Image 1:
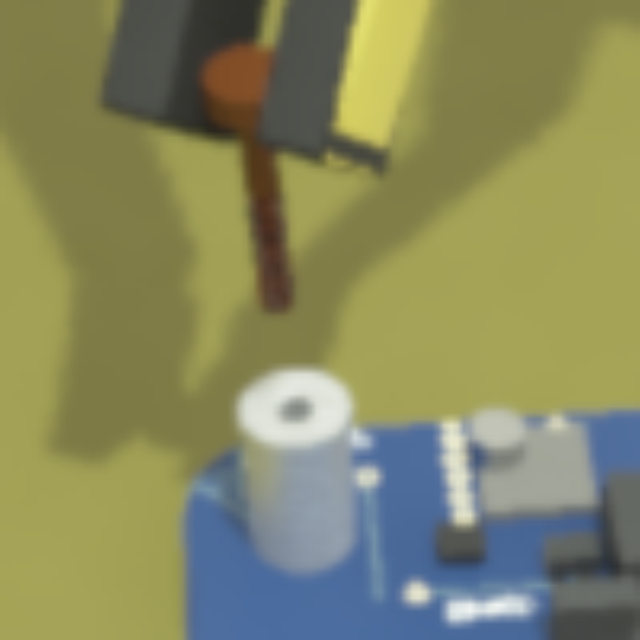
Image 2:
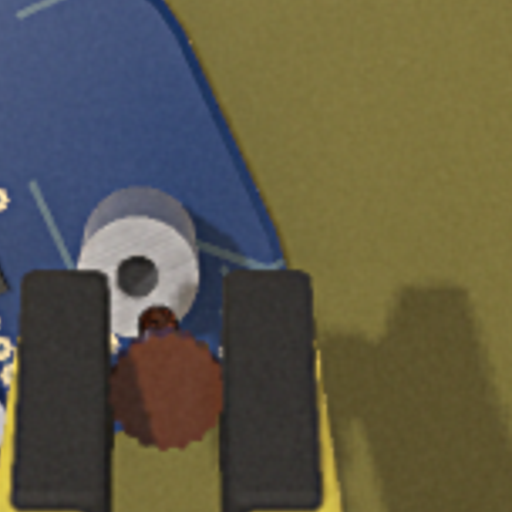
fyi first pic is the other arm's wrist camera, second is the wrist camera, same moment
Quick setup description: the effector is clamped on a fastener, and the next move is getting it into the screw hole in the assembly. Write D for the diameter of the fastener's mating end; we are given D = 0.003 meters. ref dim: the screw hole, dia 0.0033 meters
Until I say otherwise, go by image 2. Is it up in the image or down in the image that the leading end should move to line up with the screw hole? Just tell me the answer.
up

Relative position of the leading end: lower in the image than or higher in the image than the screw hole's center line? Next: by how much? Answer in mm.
lower, 1 mm

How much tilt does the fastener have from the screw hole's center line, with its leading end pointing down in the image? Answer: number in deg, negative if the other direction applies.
2

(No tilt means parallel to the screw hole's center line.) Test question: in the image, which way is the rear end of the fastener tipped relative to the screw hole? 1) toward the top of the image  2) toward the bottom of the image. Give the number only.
1

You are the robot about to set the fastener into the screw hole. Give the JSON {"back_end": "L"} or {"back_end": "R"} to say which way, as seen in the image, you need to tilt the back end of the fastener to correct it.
{"back_end": "L"}

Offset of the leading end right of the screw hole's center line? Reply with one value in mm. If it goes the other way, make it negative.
2

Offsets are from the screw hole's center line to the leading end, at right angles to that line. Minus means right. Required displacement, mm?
2 mm

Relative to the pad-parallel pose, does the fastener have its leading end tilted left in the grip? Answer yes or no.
yes
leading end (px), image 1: (277, 302)
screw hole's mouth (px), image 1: (295, 407)
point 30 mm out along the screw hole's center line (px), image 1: (274, 113)
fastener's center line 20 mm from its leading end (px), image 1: (252, 103)
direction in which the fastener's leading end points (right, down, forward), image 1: [0.01, 0.67, 0.75]
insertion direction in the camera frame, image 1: [-0.03, 0.68, 0.73]
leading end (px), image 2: (157, 324)
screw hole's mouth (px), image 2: (137, 277)
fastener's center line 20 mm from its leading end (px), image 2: (165, 383)
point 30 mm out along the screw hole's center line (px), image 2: (131, 370)
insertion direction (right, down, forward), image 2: [0.00, -0.06, 1.00]
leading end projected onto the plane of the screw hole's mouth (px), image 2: (158, 296)
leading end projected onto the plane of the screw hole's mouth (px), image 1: (284, 391)

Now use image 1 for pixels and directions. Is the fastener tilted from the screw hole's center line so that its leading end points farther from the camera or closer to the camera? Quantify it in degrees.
farther, 1°

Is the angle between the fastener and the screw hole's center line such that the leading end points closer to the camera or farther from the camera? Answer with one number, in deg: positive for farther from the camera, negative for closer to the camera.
1
